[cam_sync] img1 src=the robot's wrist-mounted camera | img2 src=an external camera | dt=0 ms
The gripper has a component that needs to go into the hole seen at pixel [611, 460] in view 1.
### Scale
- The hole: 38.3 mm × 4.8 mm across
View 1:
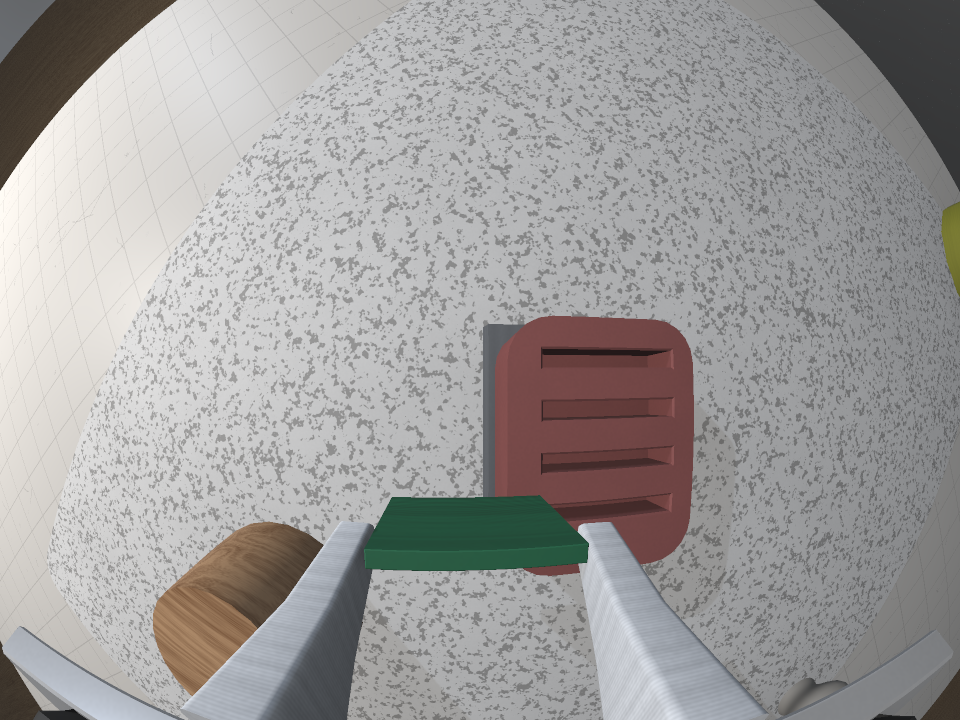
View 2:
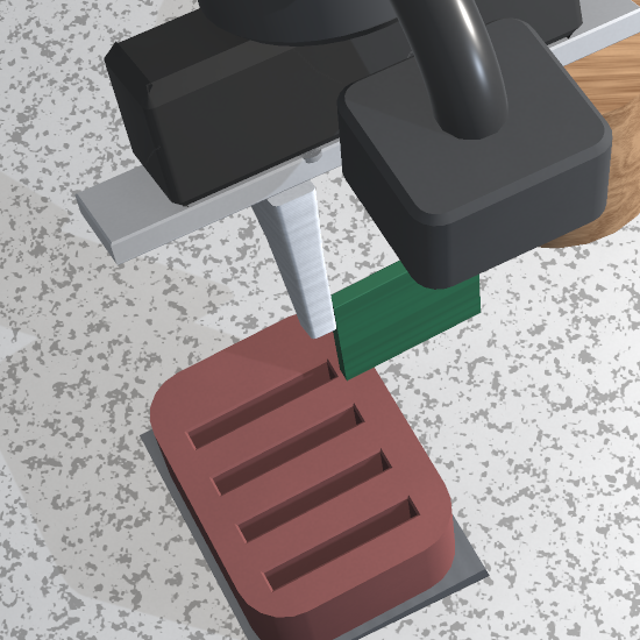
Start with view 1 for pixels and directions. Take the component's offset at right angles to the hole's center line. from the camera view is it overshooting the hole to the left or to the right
to the left
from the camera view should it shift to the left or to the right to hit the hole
to the right
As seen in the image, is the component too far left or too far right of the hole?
Too far left
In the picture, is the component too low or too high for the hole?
It's too low in the picture.
